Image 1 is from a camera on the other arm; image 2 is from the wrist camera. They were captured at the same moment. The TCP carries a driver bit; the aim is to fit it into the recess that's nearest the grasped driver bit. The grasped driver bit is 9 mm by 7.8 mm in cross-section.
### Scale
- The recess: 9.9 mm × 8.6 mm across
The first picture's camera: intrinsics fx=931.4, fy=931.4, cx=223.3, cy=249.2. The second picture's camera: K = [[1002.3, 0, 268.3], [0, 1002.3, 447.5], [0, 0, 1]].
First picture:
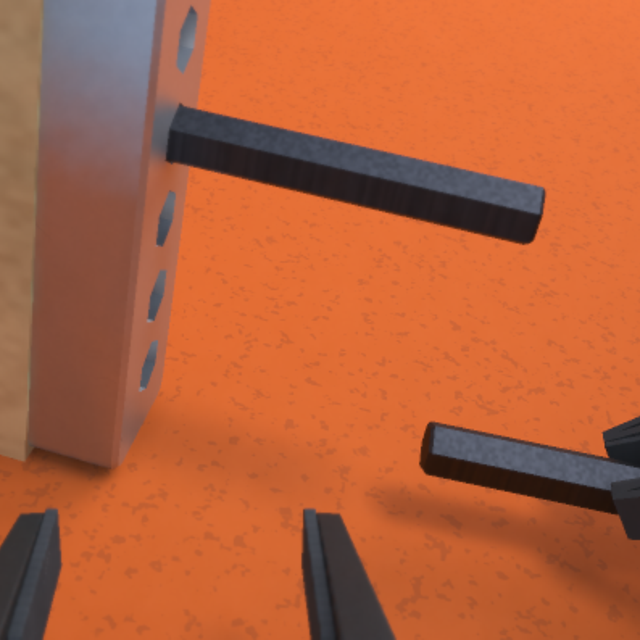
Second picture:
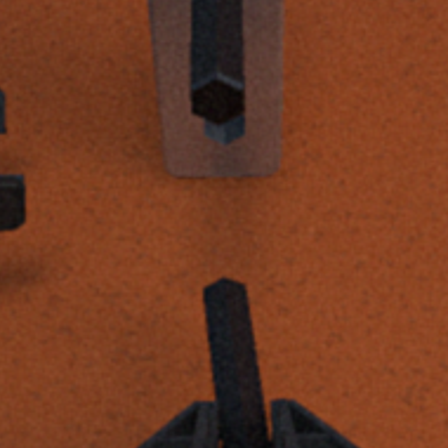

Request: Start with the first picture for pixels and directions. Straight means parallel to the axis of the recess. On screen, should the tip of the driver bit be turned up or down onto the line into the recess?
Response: up

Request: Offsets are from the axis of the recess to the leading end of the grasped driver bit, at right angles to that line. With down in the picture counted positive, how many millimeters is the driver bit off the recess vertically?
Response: 1.0 mm

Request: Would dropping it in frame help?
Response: No

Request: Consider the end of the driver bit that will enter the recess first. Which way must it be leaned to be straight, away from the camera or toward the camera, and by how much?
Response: Away from the camera, 4.1°

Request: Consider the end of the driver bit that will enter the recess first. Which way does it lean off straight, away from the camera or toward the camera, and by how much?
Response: Toward the camera, 4.1°
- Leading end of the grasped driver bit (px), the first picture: [424, 446]
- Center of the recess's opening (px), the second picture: [224, 125]
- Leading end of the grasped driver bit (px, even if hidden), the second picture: [224, 292]
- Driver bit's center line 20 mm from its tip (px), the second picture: [236, 377]
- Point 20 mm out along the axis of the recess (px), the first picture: [263, 396]
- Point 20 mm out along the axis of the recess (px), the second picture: [225, 189]
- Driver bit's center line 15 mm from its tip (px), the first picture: [518, 466]
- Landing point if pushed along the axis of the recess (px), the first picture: [147, 371]
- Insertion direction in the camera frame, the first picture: [-0.96, -0.24, 0.15]
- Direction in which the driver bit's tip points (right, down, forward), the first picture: [-0.98, -0.19, 0.07]
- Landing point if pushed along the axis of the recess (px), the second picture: [222, 129]
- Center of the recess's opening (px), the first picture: [148, 365]
